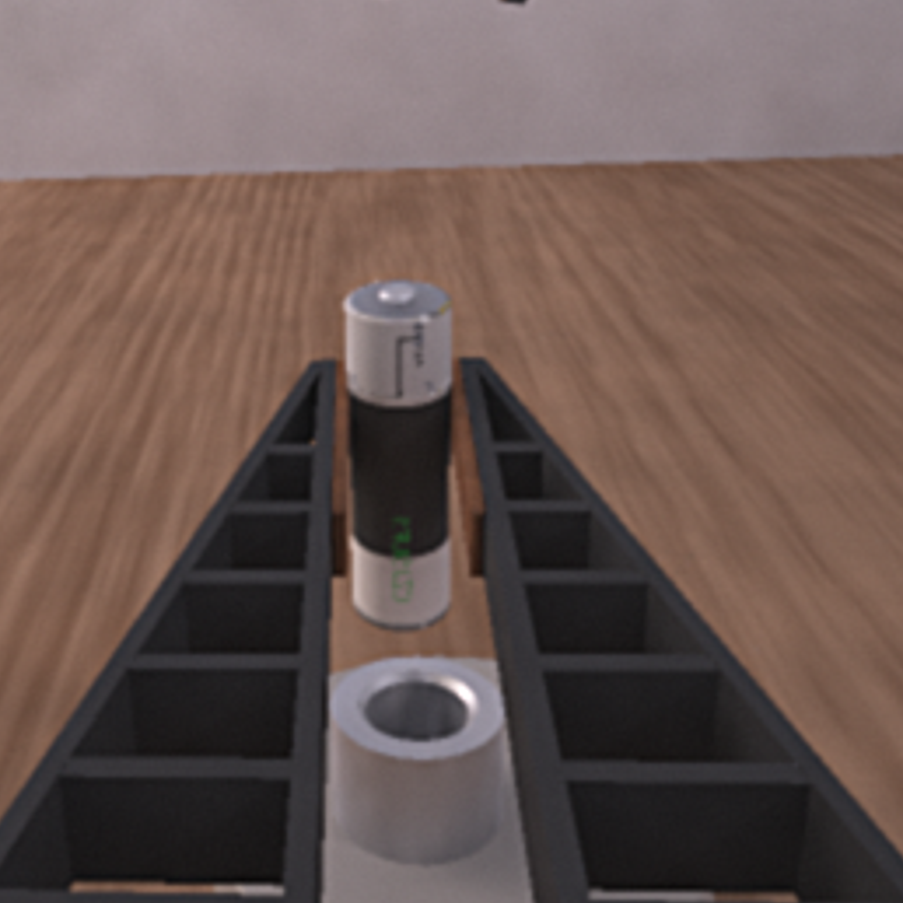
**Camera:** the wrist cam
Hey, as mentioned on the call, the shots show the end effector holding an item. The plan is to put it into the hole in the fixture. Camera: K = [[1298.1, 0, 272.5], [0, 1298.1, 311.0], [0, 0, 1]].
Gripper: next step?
Swing the item's top 7° away from the viewer, pivoting on its tip. Move the item 2.2 mm to the right and 4.4 mm toward the viewer. Then slide it straight in.
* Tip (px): (401, 603)
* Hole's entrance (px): (417, 704)
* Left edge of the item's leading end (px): (354, 602)
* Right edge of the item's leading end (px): (449, 604)
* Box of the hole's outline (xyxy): [364, 675, 470, 736]
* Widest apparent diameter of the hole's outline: 106 px
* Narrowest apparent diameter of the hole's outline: 62 px
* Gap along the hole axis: 14.6 mm
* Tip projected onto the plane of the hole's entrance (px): (402, 687)
